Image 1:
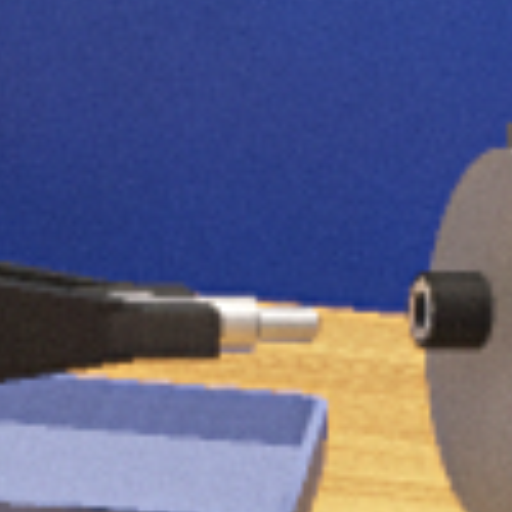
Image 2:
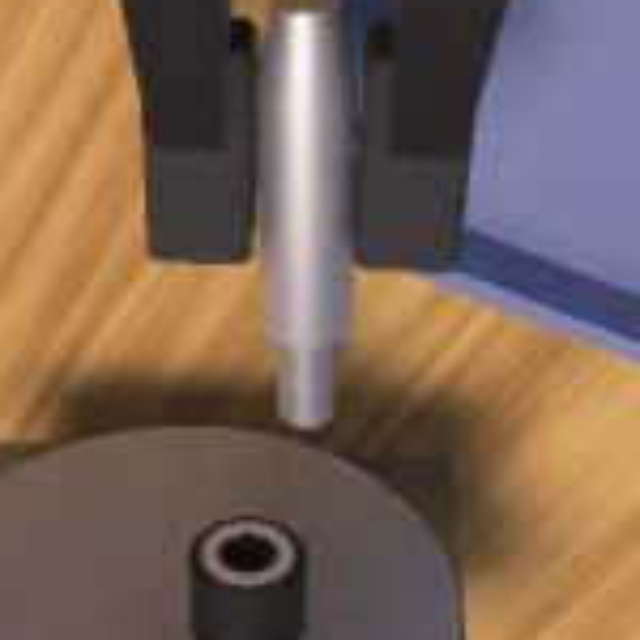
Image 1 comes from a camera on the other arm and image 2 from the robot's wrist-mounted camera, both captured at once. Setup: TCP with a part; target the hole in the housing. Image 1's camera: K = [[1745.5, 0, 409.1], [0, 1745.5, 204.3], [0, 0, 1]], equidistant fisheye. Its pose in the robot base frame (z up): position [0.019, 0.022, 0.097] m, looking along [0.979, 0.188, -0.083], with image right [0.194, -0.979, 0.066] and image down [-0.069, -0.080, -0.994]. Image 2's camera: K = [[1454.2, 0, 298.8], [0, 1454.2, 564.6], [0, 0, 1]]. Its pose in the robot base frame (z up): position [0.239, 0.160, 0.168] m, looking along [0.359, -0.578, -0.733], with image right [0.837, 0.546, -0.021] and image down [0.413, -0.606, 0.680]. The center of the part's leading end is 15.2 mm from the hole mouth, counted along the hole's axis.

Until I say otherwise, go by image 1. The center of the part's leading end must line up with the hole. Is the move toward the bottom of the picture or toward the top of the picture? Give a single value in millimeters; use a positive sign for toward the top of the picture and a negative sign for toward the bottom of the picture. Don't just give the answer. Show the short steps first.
Tip at [317, 325], hole at [420, 310]
Gap along the axis ≈ 15.2 mm
Pushed straight in, it lands at [407, 326]
Its miss has a component of 16.4 px toward the bottom of the picture
Scale that way ≈ 6.25 px/mm
Offset = 16.4 / 6.25 = 2.6 mm
So: +2.6

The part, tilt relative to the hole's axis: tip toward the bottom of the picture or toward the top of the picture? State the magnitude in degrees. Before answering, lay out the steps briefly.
Tip at [317, 325]
10 mm back along its center line: [257, 325]
If it were straight, that would be at [256, 325]
The difference has a component of 0.1 px toward the top of the picture
At about 6.37 px/mm, that's 0.1 / 6.37 = 0.0 mm
Its tail end leans asin(0.0 / 10) = 0° that way
So: 0°

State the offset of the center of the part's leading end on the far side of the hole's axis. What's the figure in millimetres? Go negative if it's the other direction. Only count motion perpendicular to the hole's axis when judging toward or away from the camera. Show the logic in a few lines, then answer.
Image 1: tip at [317, 325], hole at [420, 310]
Image 2: tip at [307, 416], hole at [248, 553]
Let g be the gap along the axis, d the offset away from image 1's camera, and s the offset downward in image 1
s ≈ 2.6 mm
In image 1 it looks 16.4 mm out along the axis: 0.93 g + 0.36 d = 16.4
In image 2 it looks 5.7 mm across the axis (right is positive): 0.99 d - 0.12 s = 5.7
Solving: g = 15.3 mm, d = 6.1 mm
So: +6.1
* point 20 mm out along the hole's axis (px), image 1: [299, 308]
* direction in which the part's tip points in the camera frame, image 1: [0.92, 0.04, 0.38]
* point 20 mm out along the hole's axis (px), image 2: [249, 396]
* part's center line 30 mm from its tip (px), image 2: [306, 130]
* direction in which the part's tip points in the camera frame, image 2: [0.01, 0.73, 0.68]
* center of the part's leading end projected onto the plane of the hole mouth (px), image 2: [302, 532]

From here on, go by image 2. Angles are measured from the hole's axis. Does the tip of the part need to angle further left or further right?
Further left

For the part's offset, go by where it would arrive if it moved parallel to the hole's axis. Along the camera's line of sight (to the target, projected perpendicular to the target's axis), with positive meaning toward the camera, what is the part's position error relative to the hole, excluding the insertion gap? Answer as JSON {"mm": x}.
{"mm": -3.5}

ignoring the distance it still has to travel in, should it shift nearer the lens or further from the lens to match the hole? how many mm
nearer the lens, 3.5 mm
